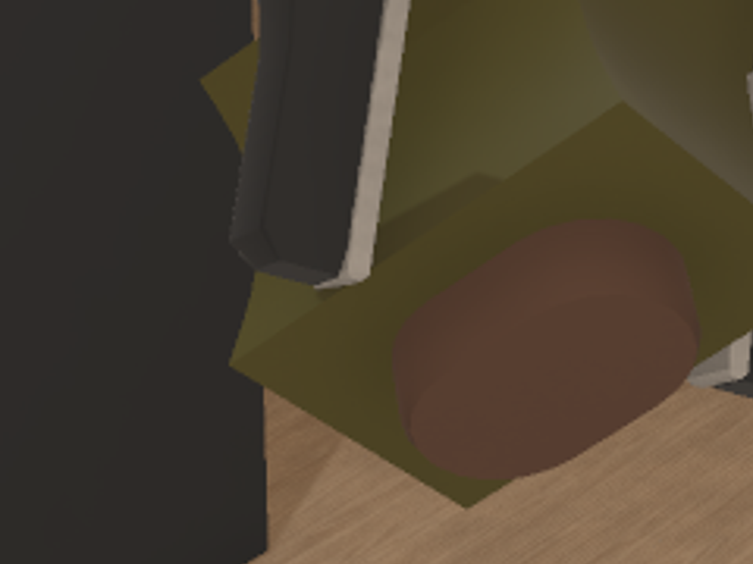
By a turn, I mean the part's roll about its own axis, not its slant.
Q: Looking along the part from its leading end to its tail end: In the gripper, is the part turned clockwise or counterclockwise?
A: clockwise

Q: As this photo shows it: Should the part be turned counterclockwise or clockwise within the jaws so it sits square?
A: counterclockwise

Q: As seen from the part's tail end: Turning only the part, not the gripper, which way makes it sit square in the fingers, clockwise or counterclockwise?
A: clockwise
